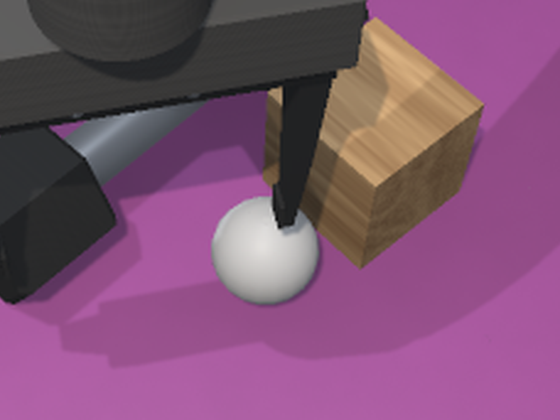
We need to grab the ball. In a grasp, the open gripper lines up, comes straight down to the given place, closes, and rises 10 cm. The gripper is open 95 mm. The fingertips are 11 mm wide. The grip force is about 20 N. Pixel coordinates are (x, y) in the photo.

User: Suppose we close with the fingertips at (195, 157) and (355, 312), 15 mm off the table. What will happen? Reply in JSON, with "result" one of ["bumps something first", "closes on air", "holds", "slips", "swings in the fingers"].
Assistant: {"result": "holds"}
